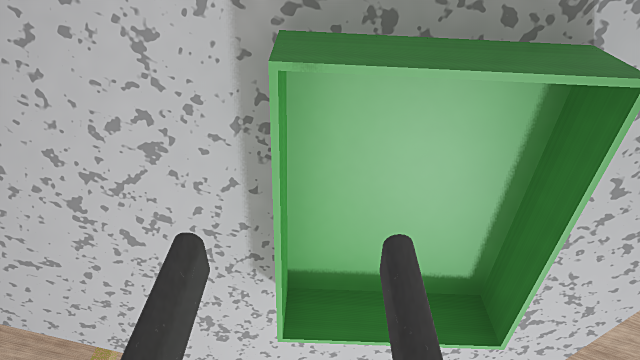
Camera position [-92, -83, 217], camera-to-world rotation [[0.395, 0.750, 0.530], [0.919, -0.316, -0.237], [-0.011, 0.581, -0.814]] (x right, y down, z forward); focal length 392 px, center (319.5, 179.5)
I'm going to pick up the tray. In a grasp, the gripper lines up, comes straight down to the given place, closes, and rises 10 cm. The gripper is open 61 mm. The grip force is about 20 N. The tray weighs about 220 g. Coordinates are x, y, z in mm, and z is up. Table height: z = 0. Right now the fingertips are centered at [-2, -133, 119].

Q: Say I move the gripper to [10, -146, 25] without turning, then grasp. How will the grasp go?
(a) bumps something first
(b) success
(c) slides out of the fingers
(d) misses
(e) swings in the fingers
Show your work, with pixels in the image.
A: Open fingertips: [239, 153] and [346, 154]
Their height above the table: 25 mm
Way in: clear.
The fingers overlap it by 25 mm from their tips.
Width at the pads: 4 mm
Once gripped, the pads press on it head-on.
Weight: about 220 g
Center of mass: [408, 207], 93 mm horizontally from the middle of where it's gripped
The pads can hold that.
Answer: b
